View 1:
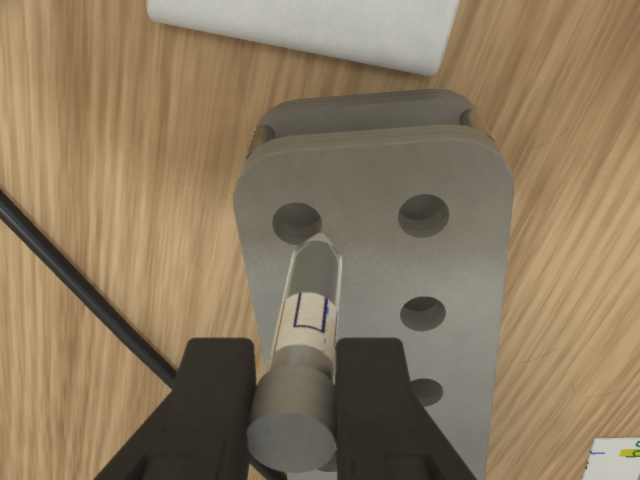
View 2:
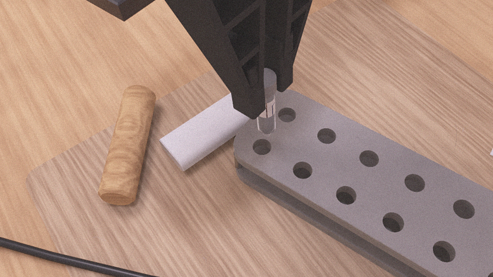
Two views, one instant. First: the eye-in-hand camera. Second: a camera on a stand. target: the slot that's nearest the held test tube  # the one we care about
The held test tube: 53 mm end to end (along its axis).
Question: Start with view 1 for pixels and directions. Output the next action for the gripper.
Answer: Tilt the held test tube's back end 3° to the right, pivoting on its tip. Shift the held test tube 5.3 mm to the left and 0.9 mm away from the viewer. Then push it straight in.
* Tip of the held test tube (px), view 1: (320, 238)
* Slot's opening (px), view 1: (297, 224)
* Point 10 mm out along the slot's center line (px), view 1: (294, 249)
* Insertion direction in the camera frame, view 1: [0.03, -0.54, 0.84]
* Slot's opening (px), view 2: (262, 146)
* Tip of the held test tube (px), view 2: (267, 135)
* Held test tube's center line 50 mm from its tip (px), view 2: (263, 81)
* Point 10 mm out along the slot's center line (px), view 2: (262, 137)
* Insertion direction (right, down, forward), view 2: [0.03, 0.53, 0.85]
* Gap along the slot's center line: 6.1 mm
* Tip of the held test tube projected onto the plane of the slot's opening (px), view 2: (267, 140)
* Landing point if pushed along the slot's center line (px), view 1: (321, 223)
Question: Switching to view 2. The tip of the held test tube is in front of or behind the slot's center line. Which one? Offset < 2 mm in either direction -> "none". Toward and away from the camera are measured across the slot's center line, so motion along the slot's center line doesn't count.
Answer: Behind
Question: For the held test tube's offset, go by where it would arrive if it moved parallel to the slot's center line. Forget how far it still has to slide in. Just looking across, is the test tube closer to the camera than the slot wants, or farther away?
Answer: farther away
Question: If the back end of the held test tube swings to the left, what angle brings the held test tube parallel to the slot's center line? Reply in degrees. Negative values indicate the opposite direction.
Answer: -2
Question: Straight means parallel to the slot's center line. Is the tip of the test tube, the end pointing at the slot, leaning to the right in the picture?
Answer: Yes
